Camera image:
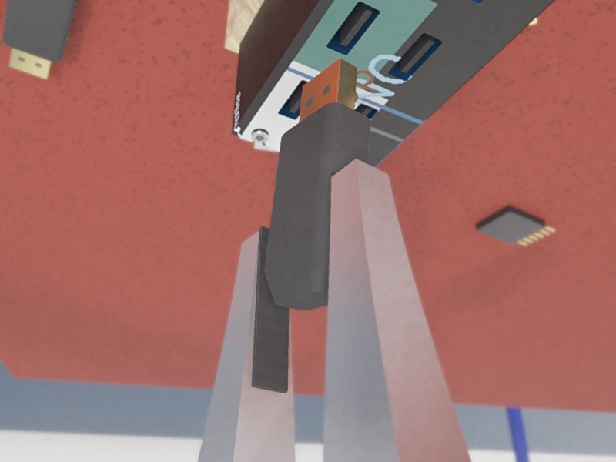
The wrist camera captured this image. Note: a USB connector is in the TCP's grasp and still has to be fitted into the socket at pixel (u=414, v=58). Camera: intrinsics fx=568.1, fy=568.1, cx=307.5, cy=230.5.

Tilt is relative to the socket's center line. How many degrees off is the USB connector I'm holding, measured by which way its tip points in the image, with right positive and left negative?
6°
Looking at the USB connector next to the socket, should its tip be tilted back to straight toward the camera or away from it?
Its tip should be tilted back away from the camera.
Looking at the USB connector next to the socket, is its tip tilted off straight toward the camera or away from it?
Its tip is tilted off toward the camera.
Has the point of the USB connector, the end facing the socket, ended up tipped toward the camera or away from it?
Toward the camera
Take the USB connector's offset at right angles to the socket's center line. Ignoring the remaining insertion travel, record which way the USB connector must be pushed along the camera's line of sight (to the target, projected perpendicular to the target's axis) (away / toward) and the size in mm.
Away, 6.1 mm
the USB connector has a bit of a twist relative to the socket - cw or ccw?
cw
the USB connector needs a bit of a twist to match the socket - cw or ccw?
ccw
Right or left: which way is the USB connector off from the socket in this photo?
It's off to the left.
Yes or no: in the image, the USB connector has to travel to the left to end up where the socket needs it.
No
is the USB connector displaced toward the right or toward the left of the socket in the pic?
toward the left
